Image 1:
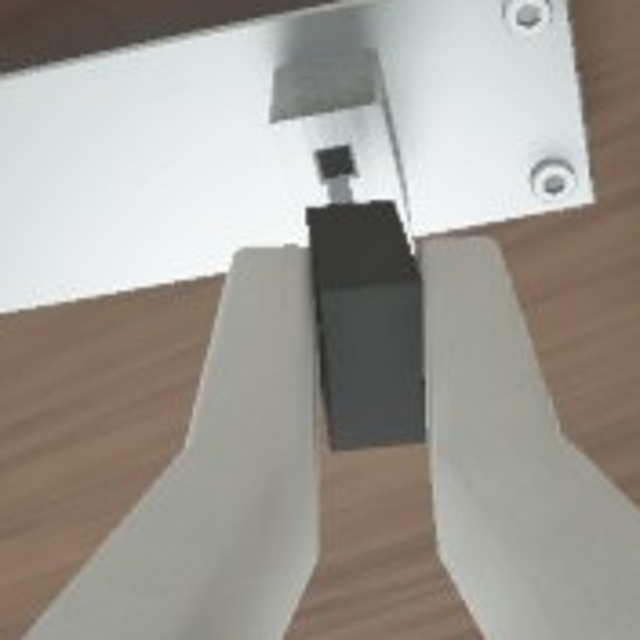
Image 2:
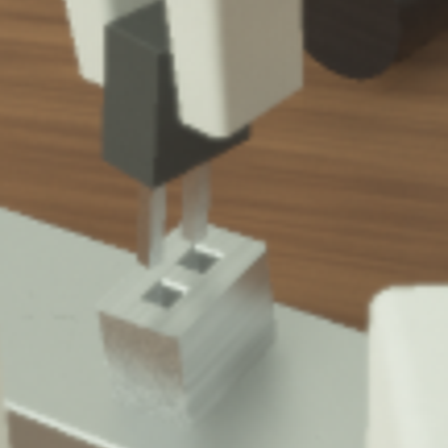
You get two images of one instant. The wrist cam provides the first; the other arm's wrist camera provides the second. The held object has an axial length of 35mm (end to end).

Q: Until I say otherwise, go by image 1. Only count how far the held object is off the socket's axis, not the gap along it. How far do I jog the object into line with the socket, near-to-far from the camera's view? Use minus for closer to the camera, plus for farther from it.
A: -0.7 mm

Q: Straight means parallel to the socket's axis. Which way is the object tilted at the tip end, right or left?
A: Left

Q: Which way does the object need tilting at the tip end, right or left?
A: Right

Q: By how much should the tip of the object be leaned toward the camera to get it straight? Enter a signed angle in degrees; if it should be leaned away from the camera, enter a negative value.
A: 8°

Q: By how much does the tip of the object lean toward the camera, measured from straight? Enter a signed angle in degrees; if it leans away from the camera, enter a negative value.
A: -8°

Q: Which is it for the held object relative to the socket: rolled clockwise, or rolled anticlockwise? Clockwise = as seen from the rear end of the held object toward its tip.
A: Clockwise

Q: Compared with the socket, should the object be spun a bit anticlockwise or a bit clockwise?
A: anticlockwise
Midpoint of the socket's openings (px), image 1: [342, 194]
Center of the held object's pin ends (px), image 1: [339, 220]
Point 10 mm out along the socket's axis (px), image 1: [343, 239]
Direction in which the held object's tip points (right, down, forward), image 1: [-0.13, -0.39, 0.91]
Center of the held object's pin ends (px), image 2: [171, 249]
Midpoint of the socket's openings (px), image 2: [182, 276]
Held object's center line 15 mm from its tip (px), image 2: [176, 151]
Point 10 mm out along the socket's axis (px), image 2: [173, 215]
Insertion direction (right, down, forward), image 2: [0.10, 0.78, 0.61]
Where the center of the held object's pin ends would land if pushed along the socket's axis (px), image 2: [176, 277]
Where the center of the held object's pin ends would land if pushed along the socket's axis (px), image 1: [339, 199]
